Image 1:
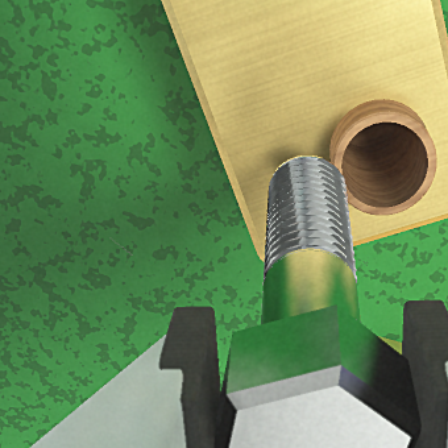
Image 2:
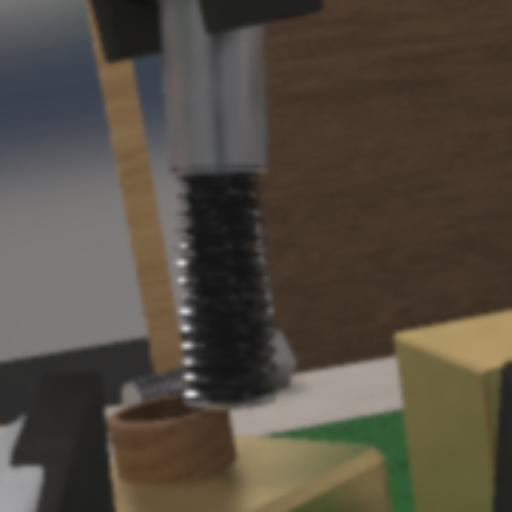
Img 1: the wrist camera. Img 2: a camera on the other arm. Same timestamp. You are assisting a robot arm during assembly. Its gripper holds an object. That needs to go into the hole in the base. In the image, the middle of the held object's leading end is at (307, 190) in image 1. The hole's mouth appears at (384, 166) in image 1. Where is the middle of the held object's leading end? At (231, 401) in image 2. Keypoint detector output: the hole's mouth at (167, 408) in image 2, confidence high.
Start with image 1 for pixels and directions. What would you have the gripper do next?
Swing the object's rear end 2° right and 7° closer to the camera, pivoting on its tip. Move the object 16.0 mm right and 1.0 mm closer to the camera. Then push it straight in.
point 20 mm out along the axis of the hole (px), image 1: (396, 200)
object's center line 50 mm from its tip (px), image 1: (311, 340)
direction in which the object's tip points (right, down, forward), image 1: [-0.02, -0.64, 0.77]
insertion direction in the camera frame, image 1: [-0.03, -0.54, 0.84]
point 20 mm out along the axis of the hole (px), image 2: (145, 292)
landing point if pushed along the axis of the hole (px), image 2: (233, 413)
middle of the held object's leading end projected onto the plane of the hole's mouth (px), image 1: (307, 187)
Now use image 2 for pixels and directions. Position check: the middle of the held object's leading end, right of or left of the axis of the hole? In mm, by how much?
right, 10.7 mm
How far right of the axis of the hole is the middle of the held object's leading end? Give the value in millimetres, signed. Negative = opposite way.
10.7
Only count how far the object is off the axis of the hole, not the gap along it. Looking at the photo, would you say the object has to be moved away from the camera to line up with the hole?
Yes
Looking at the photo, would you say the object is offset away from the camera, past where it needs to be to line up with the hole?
No
